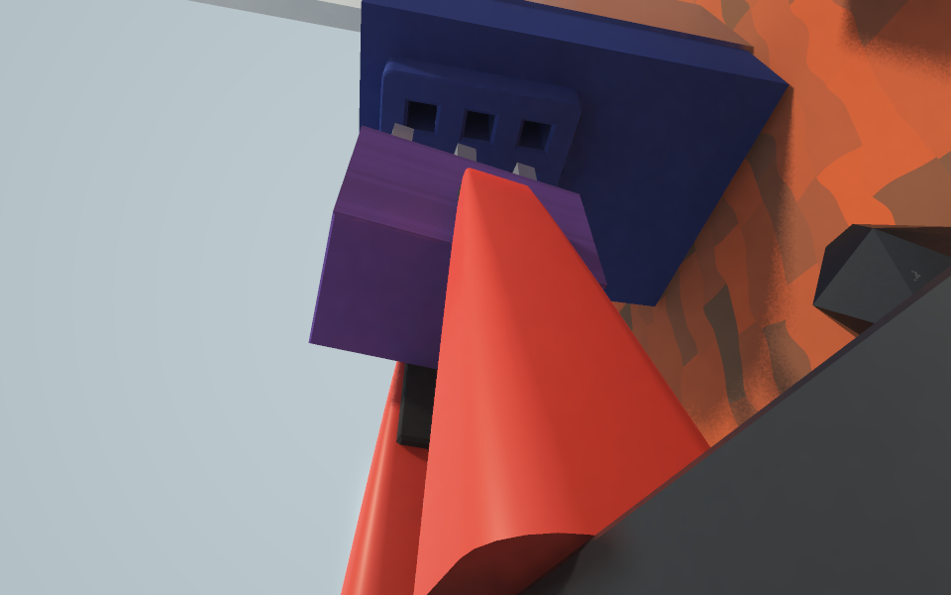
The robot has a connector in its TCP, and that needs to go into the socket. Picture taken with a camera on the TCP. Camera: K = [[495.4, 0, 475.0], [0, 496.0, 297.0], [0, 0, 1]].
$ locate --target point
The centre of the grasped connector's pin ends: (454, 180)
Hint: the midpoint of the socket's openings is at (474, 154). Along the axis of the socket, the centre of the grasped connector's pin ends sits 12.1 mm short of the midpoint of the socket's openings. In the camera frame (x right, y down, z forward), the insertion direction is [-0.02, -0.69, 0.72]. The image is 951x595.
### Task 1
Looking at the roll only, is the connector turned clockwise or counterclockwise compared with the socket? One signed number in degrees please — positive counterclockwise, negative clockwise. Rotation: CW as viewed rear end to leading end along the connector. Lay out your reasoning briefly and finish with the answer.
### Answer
Across its leading end, its midline runs from (385, 160) to (518, 200)
Matched to the socket, that would run from (383, 170) to (522, 191)
So it's rolled about 9° clockwise
Final answer: -9
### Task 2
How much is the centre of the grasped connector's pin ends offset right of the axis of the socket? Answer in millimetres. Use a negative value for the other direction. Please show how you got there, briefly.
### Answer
Leading end at (454, 180), socket at (474, 154)
Gap along the axis ≈ 12.1 mm
Pushed straight in, it lands at (455, 151)
Its miss has a component of 18.9 px left
Scale that way ≈ 4.64 px/mm
Offset = 18.9 / 4.64 = 4.1 mm
Final answer: -4.1
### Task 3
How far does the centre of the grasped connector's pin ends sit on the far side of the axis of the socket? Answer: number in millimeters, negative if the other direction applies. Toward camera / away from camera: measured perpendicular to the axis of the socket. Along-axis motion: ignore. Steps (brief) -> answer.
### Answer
Leading end at (454, 180), socket at (474, 154)
Gap along the axis ≈ 12.1 mm
Pushed straight in, it lands at (455, 151)
Its miss has a component of 2.6 px toward the camera
Scale that way ≈ 4.29 px/mm
Offset = 2.6 / 4.29 = 0.6 mm
Final answer: -0.6
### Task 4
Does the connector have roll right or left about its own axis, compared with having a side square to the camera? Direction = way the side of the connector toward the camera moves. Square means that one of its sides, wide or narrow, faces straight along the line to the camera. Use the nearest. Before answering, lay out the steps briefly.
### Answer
Across its leading end, its midline runs from (385, 160) to (518, 200)
Square to the camera, that would run from (383, 178) to (523, 183)
So it's rolled about 16° right
Final answer: right
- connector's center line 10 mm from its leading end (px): (453, 209)
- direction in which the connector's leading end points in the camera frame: [-0.02, -0.69, 0.72]
